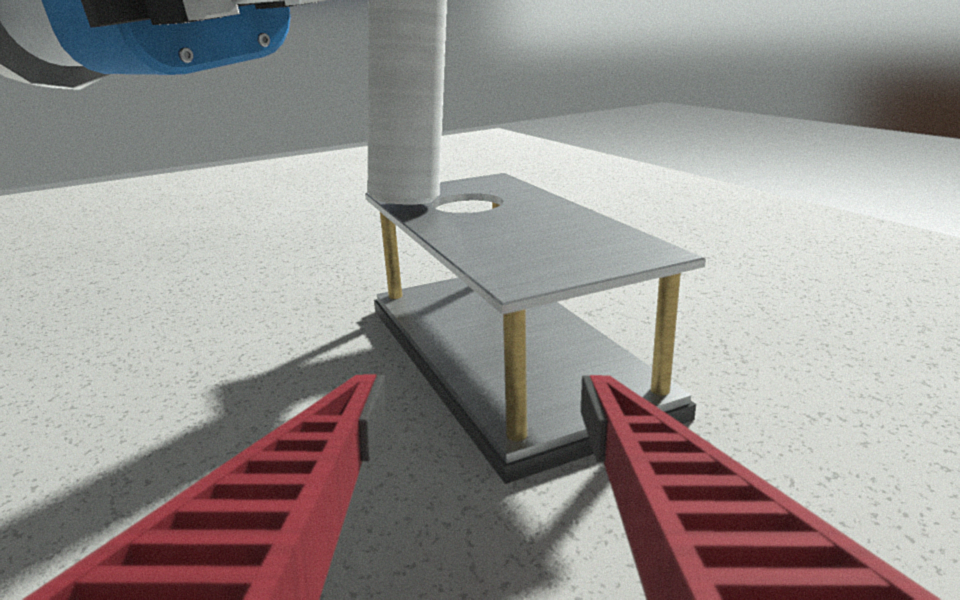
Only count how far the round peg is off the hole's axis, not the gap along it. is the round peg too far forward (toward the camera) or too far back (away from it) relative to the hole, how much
too far forward, 2.3 mm
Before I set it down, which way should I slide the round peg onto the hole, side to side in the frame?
Right
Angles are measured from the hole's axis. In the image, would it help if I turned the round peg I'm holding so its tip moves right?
Yes
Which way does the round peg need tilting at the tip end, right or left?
Right
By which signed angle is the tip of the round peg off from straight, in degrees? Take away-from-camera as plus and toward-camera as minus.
-6°
